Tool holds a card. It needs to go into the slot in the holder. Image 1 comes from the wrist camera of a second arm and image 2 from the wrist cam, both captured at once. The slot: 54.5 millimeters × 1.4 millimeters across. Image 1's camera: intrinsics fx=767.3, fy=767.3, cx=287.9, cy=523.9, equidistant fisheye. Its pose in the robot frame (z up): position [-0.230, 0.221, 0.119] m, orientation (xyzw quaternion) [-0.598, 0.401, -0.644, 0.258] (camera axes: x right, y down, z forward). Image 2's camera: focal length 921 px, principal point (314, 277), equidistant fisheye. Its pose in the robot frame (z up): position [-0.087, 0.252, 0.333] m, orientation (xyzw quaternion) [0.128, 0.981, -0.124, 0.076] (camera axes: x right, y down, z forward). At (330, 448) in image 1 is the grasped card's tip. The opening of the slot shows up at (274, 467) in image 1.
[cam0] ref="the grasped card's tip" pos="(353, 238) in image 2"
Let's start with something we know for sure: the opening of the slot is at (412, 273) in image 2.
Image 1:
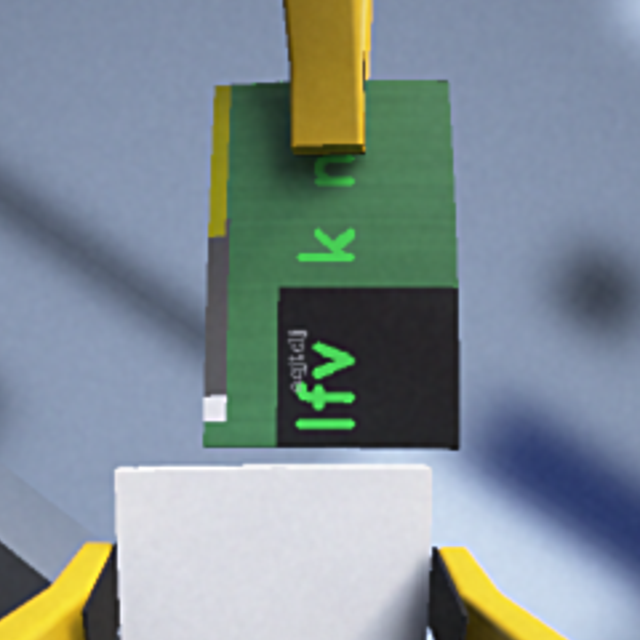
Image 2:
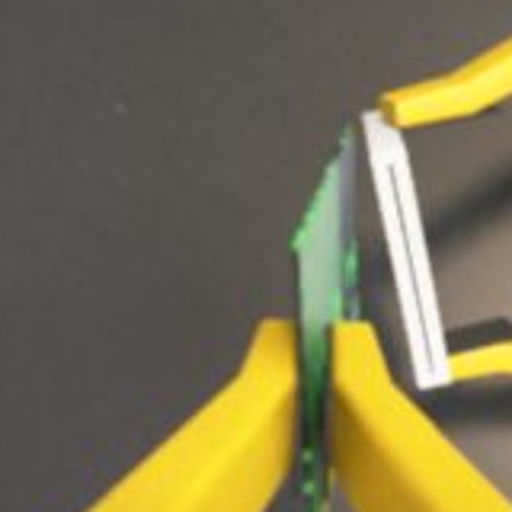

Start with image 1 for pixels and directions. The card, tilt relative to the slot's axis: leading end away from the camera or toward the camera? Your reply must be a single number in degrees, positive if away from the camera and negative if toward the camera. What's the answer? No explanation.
-6

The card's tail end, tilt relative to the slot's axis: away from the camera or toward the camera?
away

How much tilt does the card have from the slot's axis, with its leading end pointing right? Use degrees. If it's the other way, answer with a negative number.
-1

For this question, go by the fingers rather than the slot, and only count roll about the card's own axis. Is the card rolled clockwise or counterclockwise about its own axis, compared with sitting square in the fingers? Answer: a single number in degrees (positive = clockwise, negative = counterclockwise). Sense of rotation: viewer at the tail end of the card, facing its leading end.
-4

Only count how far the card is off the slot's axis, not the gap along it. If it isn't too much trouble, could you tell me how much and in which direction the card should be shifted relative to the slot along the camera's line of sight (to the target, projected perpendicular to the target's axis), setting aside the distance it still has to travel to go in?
12.8 mm toward the camera

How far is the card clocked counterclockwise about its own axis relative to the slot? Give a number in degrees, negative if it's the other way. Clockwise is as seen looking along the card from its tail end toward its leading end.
-11

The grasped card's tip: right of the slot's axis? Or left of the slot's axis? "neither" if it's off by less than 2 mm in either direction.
right

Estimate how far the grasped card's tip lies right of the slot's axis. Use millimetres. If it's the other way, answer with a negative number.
+11.2
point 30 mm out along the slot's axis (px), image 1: (274, 311)
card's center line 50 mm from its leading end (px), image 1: (331, 220)
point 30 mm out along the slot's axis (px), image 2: (424, 323)
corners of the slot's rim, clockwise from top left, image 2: (387, 168), (393, 166), (434, 370), (429, 371)
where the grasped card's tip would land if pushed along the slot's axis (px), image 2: (353, 234)
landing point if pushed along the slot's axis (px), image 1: (330, 462)
